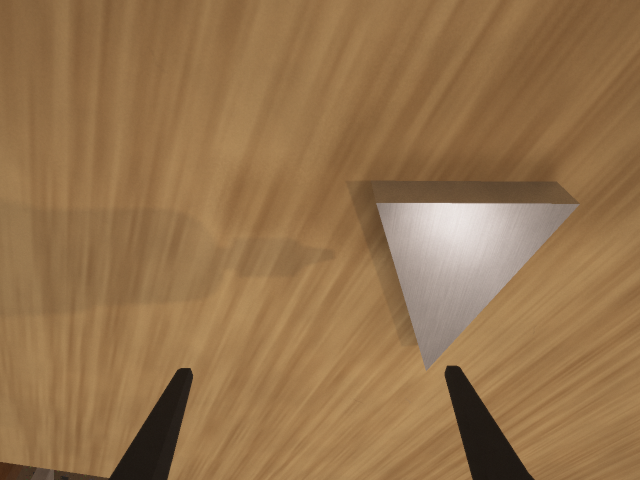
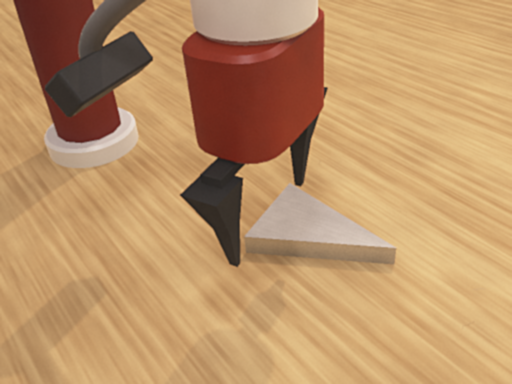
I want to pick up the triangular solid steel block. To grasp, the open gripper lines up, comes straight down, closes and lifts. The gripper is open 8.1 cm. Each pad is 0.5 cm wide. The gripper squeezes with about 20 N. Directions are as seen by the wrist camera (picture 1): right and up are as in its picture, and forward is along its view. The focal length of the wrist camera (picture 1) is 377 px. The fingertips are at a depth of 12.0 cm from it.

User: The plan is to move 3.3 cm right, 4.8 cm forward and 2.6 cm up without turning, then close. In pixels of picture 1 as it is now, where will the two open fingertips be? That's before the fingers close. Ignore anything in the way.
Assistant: (302, 276) and (483, 275)

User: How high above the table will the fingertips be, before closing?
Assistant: 0.7 cm

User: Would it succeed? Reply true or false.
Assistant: false

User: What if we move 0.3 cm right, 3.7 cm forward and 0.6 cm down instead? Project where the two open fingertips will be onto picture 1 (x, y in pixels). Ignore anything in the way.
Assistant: (229, 356) and (423, 354)

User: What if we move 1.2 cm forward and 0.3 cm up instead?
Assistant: (203, 351) and (434, 348)
